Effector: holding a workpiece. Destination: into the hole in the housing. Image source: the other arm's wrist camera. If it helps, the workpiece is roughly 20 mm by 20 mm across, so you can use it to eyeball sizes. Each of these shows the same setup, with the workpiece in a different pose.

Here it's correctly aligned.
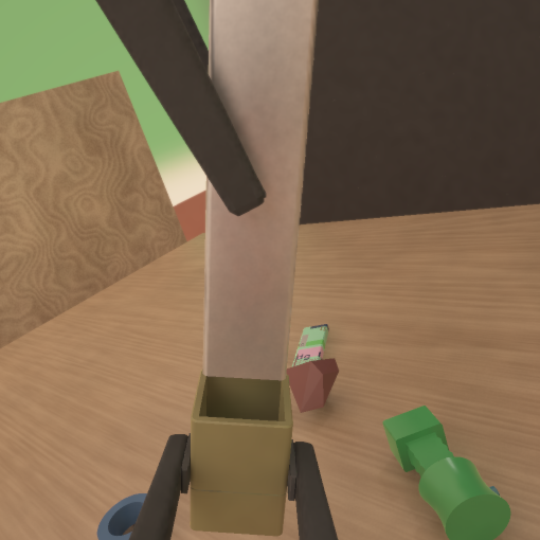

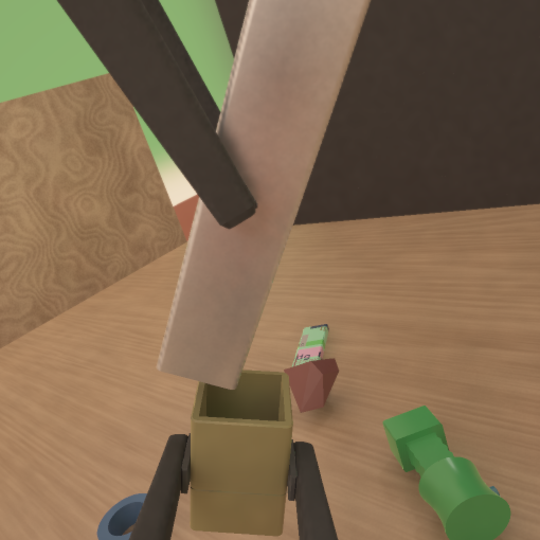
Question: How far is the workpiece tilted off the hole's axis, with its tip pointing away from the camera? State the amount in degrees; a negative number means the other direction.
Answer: 5
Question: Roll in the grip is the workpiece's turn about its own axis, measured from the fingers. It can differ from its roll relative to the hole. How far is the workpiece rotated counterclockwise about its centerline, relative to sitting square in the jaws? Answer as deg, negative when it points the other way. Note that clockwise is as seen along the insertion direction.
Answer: 1
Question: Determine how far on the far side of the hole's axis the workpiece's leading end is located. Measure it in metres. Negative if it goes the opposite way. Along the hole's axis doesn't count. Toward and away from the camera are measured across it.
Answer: 0.000
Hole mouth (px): (243, 394)
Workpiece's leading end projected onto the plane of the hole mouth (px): (200, 392)
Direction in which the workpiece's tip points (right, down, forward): [-0.27, 0.86, 0.43]

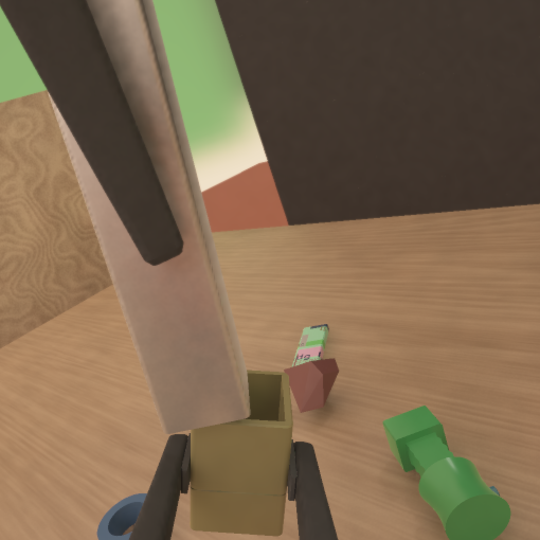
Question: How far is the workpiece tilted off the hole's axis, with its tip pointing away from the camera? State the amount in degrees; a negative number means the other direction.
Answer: 0
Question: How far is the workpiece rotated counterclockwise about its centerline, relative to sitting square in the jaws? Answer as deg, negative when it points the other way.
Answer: -13
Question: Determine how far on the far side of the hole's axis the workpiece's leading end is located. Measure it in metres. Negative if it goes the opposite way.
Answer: -0.011
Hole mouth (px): (243, 394)
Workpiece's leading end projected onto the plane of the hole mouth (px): (207, 419)
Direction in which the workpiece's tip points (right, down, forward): [0.22, 0.91, 0.36]

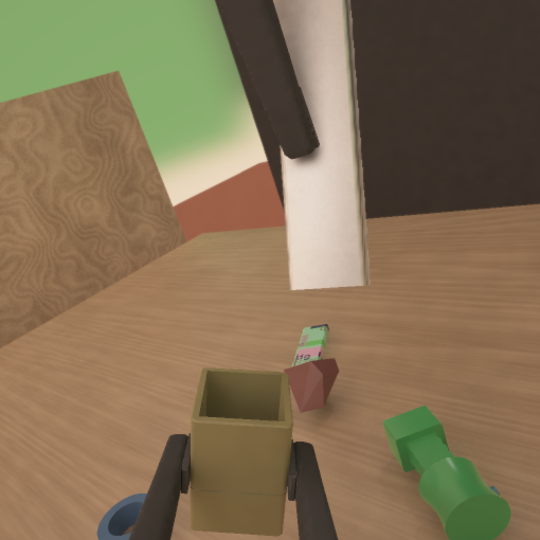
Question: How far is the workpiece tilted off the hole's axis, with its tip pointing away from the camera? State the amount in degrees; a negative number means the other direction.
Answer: -22
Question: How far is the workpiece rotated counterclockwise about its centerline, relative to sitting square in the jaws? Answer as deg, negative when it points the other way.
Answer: 13
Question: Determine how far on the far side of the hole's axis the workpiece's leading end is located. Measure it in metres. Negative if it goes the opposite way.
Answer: 0.019
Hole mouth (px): (243, 394)
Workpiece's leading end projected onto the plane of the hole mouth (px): (322, 365)
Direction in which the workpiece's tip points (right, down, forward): [0.06, 1.00, -0.02]

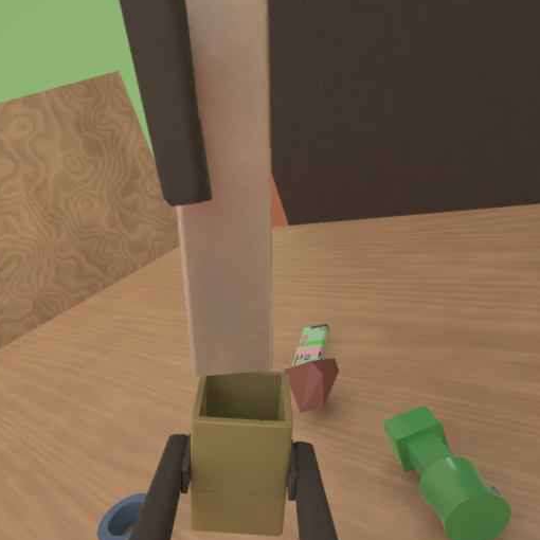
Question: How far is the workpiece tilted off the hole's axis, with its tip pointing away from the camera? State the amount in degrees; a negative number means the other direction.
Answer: 5
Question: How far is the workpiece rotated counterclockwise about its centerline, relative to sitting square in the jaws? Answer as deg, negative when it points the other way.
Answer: 22
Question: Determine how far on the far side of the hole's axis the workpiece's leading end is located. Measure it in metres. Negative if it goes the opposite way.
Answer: 0.003
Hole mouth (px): (243, 394)
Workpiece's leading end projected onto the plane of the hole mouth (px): (229, 386)
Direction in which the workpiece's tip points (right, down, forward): [0.04, 0.89, 0.45]

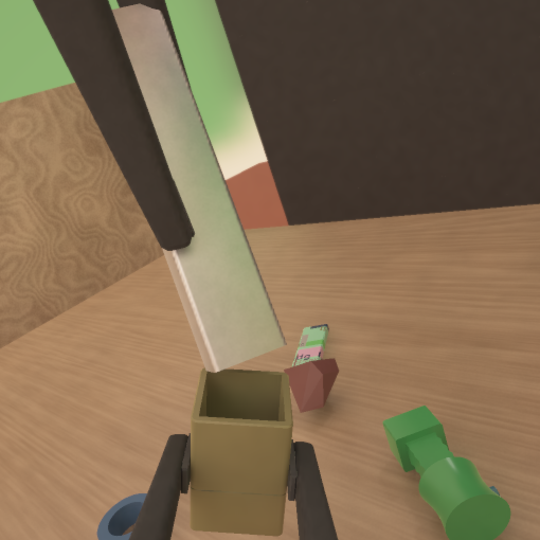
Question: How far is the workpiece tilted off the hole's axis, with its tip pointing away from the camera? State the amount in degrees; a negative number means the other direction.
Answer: -26
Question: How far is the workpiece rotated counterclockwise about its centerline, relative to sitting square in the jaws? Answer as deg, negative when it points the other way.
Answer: 31
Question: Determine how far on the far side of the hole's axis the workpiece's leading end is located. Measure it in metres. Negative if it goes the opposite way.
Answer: 0.005
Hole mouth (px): (243, 394)
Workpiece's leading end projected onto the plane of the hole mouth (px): (243, 382)
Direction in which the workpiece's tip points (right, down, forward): [0.35, 0.93, -0.08]

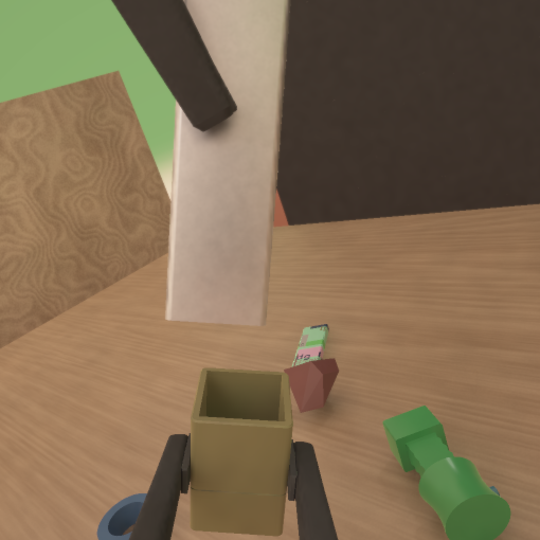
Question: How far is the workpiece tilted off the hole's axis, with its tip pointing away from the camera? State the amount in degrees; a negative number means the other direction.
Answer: -14
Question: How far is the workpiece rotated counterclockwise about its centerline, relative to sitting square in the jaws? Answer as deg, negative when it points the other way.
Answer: 5
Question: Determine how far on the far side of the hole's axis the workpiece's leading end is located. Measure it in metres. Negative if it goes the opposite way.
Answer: -0.015
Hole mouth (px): (243, 394)
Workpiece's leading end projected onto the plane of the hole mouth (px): (213, 429)
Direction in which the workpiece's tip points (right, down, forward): [-0.07, 0.99, 0.13]

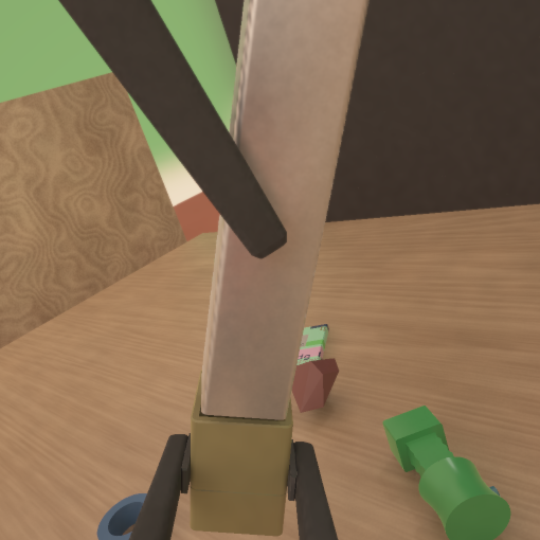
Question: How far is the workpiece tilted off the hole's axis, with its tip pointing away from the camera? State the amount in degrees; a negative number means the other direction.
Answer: 2
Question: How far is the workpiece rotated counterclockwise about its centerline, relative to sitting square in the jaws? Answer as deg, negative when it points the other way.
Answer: 0
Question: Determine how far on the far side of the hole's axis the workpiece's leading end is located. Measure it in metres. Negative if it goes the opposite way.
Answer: -0.007
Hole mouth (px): (243, 394)
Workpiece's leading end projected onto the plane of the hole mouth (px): (240, 409)
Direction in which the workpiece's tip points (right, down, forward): [-0.12, 0.91, 0.39]
